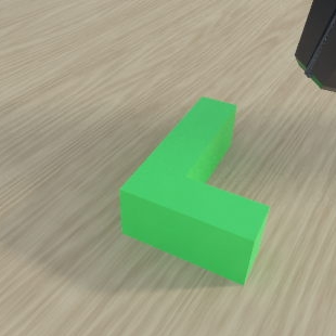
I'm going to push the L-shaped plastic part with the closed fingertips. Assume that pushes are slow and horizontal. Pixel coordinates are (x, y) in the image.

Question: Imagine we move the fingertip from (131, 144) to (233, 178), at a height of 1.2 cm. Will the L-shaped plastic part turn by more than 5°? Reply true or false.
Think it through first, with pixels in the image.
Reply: In the image, it goes mostly right.
The center of mass is at (192, 180).
The push's line passes above the center of mass.
Pushing right, above the center of mass, turns it clockwise.
Answer: true
